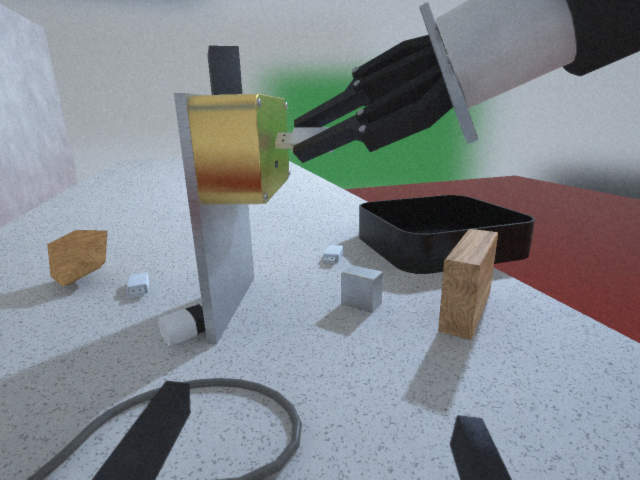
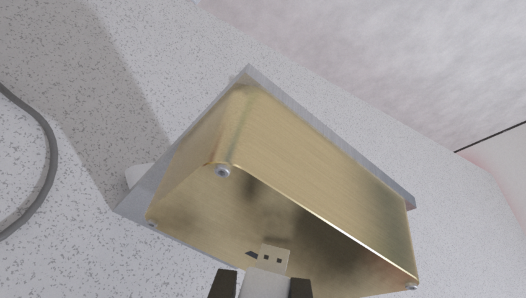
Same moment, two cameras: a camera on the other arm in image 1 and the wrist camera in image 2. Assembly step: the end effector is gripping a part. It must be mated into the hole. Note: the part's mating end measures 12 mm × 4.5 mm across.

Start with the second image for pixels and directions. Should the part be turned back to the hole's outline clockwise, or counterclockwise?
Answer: clockwise
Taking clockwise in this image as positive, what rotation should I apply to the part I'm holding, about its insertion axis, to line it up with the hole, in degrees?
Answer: +37°
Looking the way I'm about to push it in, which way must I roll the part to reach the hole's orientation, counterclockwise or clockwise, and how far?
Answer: Clockwise, 37°.
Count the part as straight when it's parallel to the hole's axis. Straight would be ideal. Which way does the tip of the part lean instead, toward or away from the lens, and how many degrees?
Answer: Away from the lens, 4°
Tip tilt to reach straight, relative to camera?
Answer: 4° toward the camera.
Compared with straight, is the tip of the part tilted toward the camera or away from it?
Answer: The tip is tilted 4° away from the camera.
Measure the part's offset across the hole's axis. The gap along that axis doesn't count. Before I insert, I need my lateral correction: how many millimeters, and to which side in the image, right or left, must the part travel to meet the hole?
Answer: 6.9 mm, left
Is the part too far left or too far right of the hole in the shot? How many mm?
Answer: Right, 6.9 mm
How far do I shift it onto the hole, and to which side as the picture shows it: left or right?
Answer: 6.9 mm to the left
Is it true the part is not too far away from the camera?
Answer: Yes
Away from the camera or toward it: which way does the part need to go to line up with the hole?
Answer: away
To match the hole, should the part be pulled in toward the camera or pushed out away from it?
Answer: Pushed out
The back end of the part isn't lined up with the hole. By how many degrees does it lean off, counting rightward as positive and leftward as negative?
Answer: -5°
